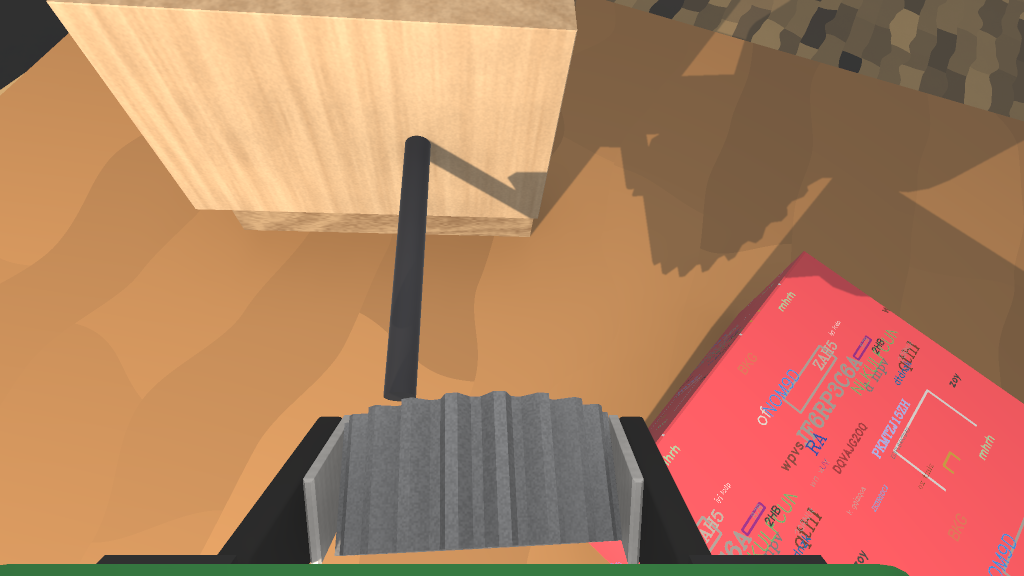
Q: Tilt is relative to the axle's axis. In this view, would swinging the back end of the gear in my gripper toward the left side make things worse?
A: No
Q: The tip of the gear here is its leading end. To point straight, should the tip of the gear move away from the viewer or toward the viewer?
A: away
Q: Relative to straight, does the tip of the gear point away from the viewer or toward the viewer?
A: toward
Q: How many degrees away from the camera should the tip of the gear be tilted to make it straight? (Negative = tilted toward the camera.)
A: 2°
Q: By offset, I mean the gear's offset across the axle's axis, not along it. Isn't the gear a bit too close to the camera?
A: Yes
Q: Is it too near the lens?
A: Yes
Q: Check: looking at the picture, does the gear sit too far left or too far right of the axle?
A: Too far right
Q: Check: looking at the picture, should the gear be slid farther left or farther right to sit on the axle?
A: Farther left
